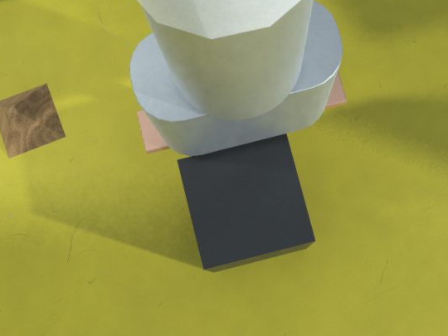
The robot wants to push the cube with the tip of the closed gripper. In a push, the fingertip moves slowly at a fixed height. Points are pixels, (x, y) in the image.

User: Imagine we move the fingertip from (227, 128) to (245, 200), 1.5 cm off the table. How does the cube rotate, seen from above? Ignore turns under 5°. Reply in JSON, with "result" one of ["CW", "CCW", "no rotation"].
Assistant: {"result": "no rotation"}
